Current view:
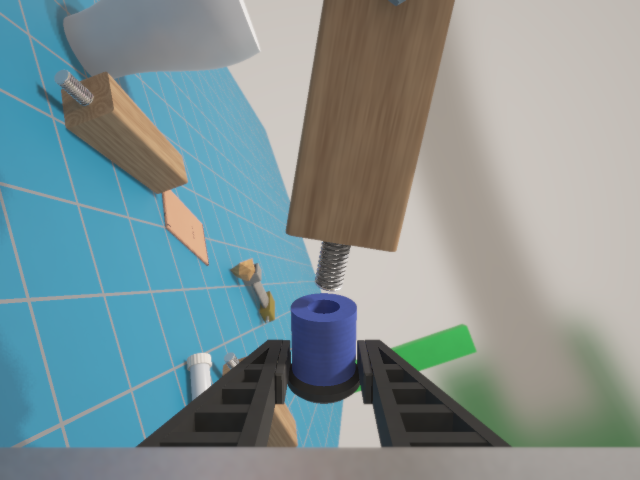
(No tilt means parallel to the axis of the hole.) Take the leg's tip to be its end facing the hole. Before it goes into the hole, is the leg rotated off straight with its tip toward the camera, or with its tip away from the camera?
It's rotated with its tip away from the camera.
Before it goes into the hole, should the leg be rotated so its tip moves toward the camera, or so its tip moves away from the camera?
It should be rotated so its tip moves toward the camera.
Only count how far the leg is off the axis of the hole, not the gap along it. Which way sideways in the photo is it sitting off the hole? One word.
right
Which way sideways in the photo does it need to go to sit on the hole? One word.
left
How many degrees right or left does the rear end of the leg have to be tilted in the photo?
10° left.
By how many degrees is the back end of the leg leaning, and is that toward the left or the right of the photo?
10°, toward the right.
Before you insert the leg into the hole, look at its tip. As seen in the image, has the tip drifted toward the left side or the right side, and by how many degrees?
The left side, 10 degrees
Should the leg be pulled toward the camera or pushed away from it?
pulled
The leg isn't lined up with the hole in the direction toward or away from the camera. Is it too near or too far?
Too far
